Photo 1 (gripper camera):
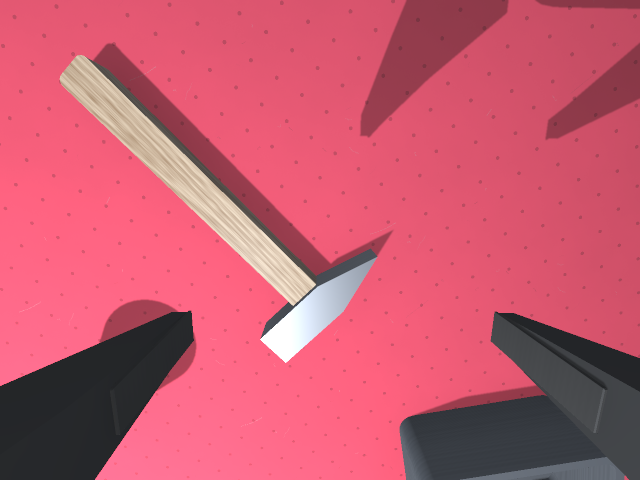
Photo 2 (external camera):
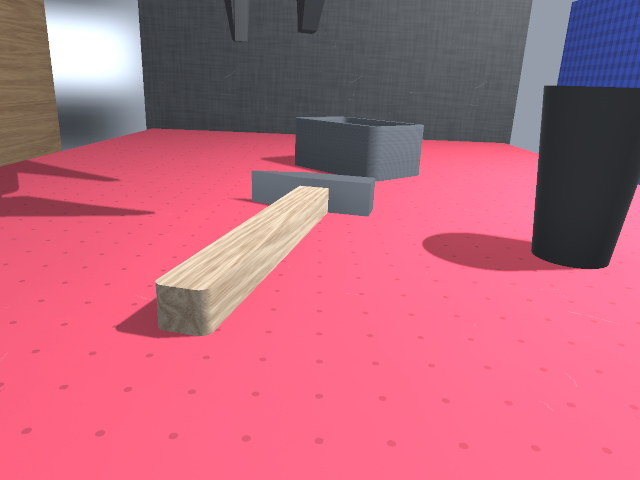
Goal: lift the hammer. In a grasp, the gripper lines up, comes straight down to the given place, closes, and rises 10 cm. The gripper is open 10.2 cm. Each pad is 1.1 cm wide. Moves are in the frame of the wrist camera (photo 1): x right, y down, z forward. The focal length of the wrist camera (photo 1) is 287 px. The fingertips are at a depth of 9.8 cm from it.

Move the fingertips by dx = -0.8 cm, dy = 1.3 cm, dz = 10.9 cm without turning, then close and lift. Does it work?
Yes.
